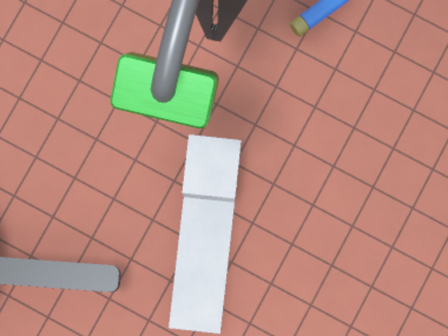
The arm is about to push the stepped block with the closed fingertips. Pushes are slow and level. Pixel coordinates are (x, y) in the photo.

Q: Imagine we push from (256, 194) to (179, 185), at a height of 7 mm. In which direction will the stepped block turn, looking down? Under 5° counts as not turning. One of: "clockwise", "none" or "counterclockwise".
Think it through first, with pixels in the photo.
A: In the photo, it goes mostly left.
The center of mass is at (207, 208).
The push's line passes above the center of mass.
Pushing left, above the center of mass, turns it counterclockwise.
Answer: counterclockwise
